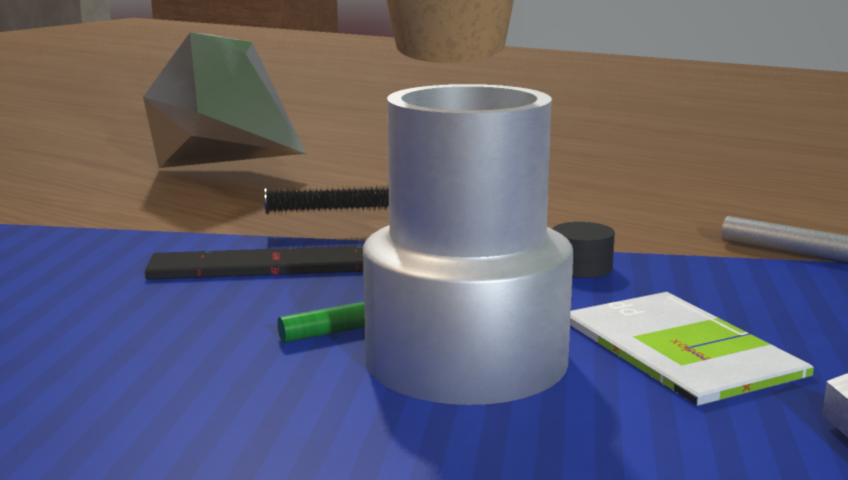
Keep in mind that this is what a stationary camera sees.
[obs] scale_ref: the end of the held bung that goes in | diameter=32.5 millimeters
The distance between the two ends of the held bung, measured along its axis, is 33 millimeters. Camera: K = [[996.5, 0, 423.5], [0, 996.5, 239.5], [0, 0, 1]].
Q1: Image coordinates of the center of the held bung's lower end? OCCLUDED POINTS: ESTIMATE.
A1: (450, 44)

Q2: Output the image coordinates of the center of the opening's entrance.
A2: (469, 97)

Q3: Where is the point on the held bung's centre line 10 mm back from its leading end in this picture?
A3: (450, 4)

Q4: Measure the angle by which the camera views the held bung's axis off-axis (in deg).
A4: 71

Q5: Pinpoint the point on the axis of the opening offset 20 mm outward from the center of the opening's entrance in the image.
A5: (470, 12)

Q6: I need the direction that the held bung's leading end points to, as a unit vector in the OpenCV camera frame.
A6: [0.02, 0.87, 0.50]

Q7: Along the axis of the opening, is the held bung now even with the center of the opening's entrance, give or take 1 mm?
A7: no

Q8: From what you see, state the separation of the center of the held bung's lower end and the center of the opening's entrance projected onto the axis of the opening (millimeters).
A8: 11

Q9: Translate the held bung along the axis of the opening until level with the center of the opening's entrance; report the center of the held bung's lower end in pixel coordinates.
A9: (450, 89)

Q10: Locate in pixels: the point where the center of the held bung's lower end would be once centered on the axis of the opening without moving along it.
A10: (469, 50)

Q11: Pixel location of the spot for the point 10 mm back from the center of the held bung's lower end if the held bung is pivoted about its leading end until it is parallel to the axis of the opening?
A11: (450, 3)

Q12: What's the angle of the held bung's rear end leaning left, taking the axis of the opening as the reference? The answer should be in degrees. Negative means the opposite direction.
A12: 1

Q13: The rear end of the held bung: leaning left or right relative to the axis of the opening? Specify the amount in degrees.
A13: 1 degree left

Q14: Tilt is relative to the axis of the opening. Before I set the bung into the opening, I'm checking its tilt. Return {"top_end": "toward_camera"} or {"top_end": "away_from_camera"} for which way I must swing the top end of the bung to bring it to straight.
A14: {"top_end": "away_from_camera"}

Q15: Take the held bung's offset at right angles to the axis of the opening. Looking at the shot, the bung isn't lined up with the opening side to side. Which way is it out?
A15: Left

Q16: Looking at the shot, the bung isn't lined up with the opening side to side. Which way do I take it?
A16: Right

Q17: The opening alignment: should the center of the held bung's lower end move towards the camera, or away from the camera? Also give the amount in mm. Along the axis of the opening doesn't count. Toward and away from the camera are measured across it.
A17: 12 mm towards
